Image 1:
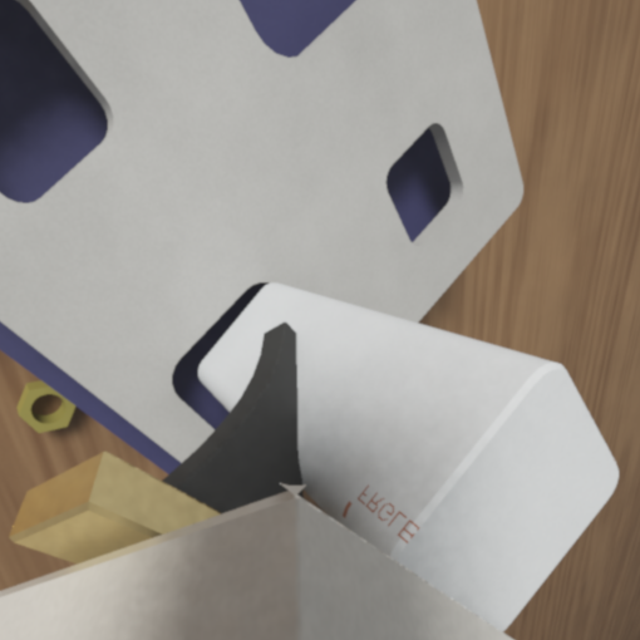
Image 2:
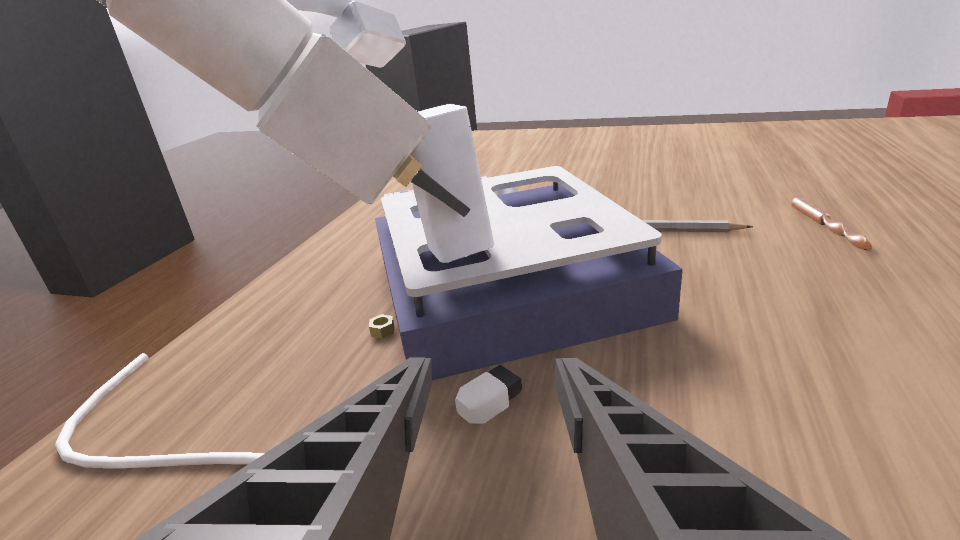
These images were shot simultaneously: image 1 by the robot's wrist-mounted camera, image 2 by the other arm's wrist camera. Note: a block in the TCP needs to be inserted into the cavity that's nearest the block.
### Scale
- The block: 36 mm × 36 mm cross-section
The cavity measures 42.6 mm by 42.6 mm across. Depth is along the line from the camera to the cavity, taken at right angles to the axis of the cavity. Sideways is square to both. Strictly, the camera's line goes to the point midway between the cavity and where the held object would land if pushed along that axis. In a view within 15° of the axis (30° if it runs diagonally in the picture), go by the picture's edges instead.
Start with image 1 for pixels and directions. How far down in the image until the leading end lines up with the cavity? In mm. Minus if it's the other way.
5.0

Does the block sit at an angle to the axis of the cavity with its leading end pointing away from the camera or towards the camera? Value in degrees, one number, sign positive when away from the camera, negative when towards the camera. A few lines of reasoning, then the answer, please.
Leading end at (273, 361)
50 mm back along its center line: (375, 426)
If it were straight, that would be at (395, 422)
The difference has a component of 14.6 px towards the camera
At about 3.07 px/mm, that's 14.6 / 3.07 = 4.8 mm
Its back end leans asin(4.8 / 50) = 6° that way, so its leading end points away from the camera
Final answer: 6

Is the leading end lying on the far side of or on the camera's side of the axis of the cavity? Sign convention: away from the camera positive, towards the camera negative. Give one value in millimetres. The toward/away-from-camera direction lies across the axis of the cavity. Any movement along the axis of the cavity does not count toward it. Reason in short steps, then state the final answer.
Image 1: leading end at (273, 361), cavity at (257, 372)
Image 2: leading end at (460, 247), cavity at (453, 252)
Let g be the gap along the axis, d the offset away from image 1's camera, and s the offset downward in image 1
s ≈ -5.0 mm
In image 1 it looks 2.7 mm out along the axis: 0.56 g + 0.83 d + 0.03 s = 2.7
In image 2 it looks 2.7 mm out along the axis: 0.9 g - 0.38 d - 0.19 s = 2.7
Solving: g = 2.6 mm, d = 1.7 mm
Final answer: 1.7

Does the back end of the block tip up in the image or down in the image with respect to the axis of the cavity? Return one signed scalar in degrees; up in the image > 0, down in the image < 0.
-3

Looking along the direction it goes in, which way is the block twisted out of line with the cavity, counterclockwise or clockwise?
It's twisted 6° counterclockwise out of line.

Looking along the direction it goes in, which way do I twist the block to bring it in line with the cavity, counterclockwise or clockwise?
Twist it 6° clockwise.
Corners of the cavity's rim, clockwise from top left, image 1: (265, 269), (334, 365), (250, 461), (159, 380)
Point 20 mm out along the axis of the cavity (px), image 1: (293, 392)
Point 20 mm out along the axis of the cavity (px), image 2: (449, 223)
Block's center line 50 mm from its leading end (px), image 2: (443, 171)
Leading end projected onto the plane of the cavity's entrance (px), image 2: (461, 250)
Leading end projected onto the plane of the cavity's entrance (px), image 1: (268, 359)

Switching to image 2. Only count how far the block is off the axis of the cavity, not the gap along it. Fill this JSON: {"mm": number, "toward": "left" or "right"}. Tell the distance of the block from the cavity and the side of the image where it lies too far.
{"mm": 5.2, "toward": "right"}

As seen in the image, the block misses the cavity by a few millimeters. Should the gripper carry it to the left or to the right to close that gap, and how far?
To the left, 5.2 mm

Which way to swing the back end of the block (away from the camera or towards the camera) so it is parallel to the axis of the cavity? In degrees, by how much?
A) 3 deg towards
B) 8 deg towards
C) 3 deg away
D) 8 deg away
A
